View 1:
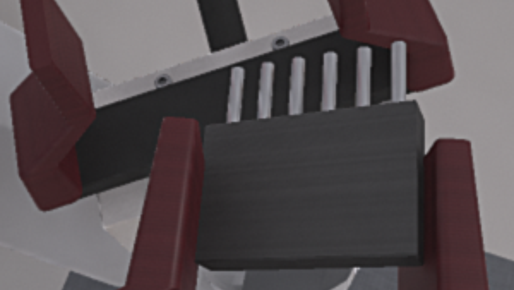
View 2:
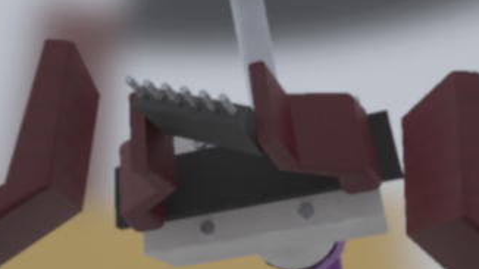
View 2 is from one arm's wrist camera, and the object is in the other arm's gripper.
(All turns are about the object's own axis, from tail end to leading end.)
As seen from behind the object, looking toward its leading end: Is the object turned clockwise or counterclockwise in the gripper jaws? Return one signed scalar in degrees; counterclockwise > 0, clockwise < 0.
25
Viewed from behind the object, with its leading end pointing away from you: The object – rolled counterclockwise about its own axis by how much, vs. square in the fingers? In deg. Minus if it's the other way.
25
